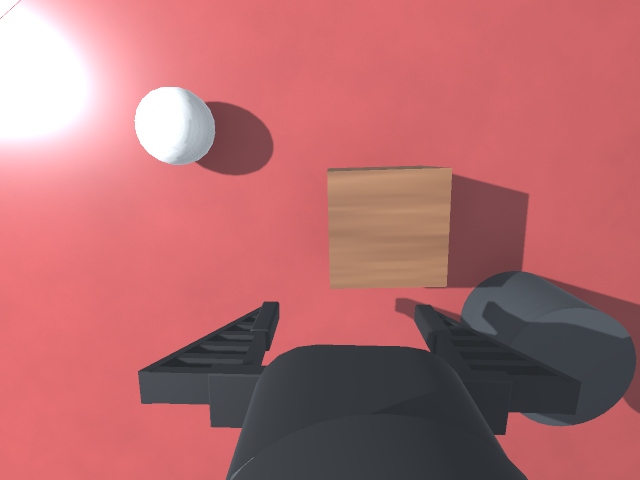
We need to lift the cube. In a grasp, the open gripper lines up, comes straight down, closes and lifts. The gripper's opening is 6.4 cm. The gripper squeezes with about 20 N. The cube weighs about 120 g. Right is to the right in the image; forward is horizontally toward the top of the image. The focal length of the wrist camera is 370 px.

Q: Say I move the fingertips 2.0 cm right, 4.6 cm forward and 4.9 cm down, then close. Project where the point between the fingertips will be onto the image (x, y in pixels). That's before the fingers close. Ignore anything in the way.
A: (378, 203)

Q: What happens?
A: It's held firmly, and lifts cleanly.

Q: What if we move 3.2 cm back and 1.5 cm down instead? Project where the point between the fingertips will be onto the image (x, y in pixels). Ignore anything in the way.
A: (344, 356)

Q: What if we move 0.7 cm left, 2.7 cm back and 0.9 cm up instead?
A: (332, 373)

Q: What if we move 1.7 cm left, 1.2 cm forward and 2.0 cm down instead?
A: (311, 273)

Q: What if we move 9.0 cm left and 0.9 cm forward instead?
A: (157, 292)

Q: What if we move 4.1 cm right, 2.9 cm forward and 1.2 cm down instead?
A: (429, 247)
